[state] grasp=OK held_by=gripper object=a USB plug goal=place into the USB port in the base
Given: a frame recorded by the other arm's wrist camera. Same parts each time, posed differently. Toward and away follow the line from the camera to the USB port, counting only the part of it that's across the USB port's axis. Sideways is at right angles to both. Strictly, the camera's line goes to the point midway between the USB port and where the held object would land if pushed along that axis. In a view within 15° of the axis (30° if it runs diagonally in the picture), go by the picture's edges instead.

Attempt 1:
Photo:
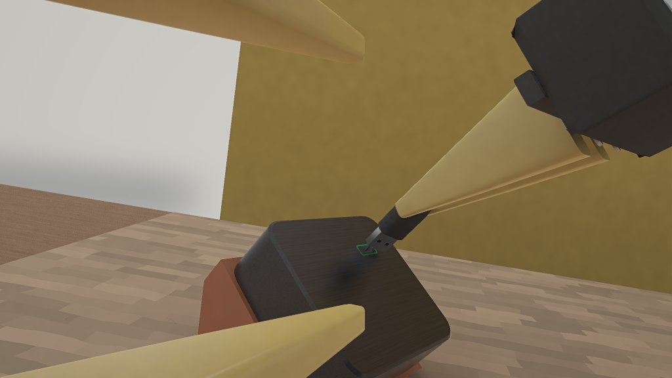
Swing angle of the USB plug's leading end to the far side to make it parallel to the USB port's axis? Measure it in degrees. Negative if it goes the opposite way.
0.0
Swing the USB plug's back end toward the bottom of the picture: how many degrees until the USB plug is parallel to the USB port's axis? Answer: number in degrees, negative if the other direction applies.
0.0
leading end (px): [375, 246]
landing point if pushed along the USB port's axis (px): [371, 249]
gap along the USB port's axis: 2.7 mm

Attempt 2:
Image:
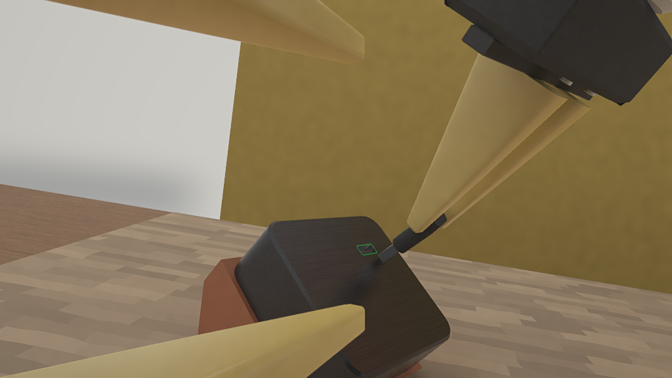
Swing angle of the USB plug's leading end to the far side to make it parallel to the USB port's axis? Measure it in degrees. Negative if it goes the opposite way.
-3.9
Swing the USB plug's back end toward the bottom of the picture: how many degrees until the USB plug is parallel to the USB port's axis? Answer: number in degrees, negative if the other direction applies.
-7.1
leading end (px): [384, 255]
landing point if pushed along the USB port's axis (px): [380, 259]
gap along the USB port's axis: 3.2 mm

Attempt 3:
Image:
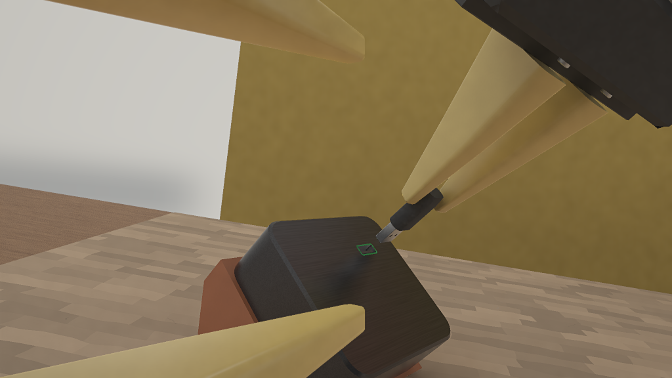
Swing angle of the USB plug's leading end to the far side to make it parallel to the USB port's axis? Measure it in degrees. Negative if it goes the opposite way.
+3.0
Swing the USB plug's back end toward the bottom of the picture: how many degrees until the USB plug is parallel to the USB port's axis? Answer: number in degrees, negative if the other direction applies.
-2.3
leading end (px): [383, 238]
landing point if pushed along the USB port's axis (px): [373, 248]
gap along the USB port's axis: 8.1 mm

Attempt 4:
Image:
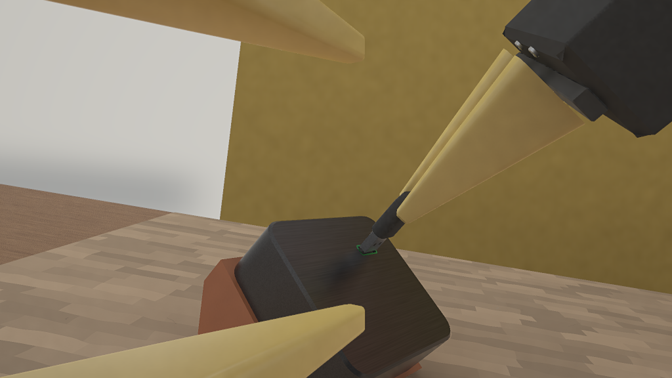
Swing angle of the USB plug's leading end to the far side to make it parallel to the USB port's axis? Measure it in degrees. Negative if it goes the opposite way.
+2.4
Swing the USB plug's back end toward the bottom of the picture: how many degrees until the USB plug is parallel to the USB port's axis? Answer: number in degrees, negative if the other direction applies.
+3.1
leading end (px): [368, 248]
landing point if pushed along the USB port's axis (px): [366, 249]
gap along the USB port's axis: 1.0 mm

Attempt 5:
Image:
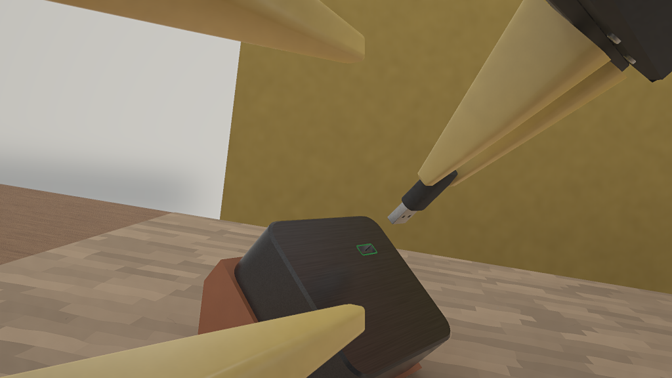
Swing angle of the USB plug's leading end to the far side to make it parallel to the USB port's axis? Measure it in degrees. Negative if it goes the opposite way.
0.0
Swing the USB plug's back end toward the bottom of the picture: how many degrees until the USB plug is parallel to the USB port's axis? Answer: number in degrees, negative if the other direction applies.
0.0
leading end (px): [396, 220]
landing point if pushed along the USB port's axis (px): [367, 249]
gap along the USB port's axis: 23.2 mm

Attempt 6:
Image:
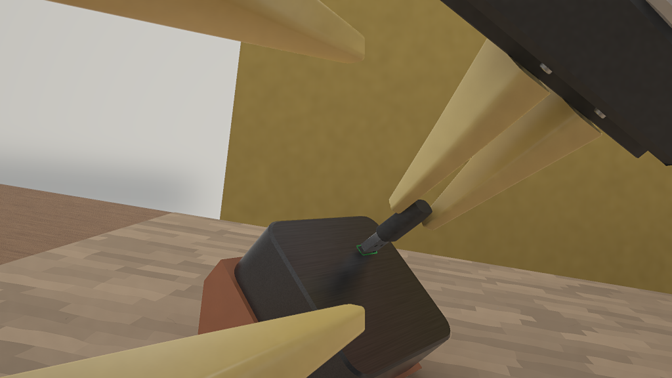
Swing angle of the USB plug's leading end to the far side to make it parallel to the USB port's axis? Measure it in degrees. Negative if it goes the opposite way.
+1.5
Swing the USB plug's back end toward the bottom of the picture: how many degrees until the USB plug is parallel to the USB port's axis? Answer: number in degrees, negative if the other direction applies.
-6.6
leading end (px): [368, 247]
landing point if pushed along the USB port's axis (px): [365, 250]
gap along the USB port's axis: 2.3 mm

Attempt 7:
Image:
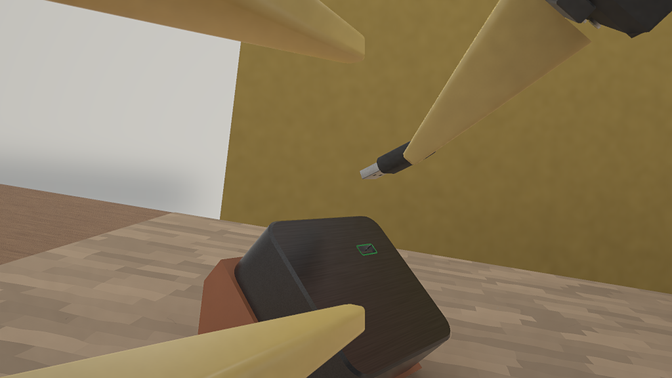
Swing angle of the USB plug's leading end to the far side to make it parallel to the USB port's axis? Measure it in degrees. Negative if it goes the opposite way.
-8.5
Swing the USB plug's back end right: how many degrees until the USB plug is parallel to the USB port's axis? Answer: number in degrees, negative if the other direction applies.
-18.4
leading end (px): [367, 175]
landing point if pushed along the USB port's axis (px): [338, 207]
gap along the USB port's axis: 25.3 mm

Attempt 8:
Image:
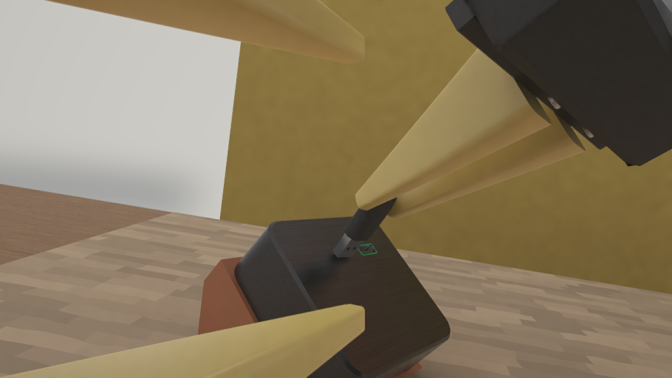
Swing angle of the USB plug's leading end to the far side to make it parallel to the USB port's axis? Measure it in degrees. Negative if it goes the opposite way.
+7.8
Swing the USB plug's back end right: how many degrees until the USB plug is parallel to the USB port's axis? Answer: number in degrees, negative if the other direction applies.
+7.7
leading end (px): [342, 254]
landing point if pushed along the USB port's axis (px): [340, 255]
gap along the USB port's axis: 1.1 mm
